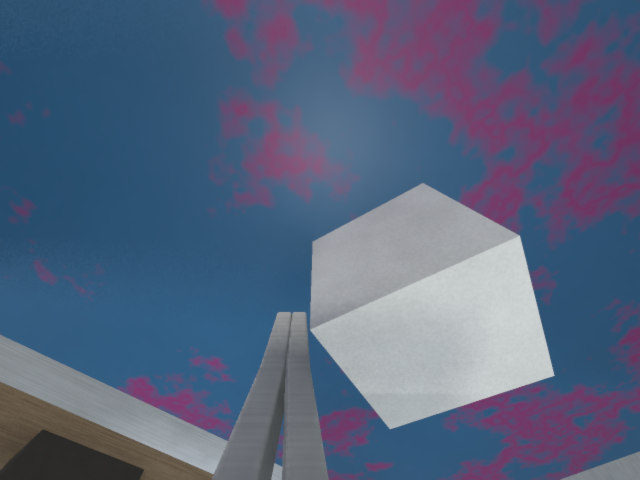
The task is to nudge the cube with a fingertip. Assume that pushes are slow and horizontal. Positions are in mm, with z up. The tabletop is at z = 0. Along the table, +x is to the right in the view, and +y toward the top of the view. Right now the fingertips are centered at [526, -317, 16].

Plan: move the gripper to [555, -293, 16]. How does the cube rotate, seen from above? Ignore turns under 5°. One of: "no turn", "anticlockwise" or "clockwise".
clockwise

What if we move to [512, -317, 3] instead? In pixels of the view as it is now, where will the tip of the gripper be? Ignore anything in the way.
[267, 308]

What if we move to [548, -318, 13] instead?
[344, 324]

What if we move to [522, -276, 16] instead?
[277, 242]

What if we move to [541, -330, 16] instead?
[327, 348]

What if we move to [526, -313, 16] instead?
[292, 320]

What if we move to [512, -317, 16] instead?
[261, 328]
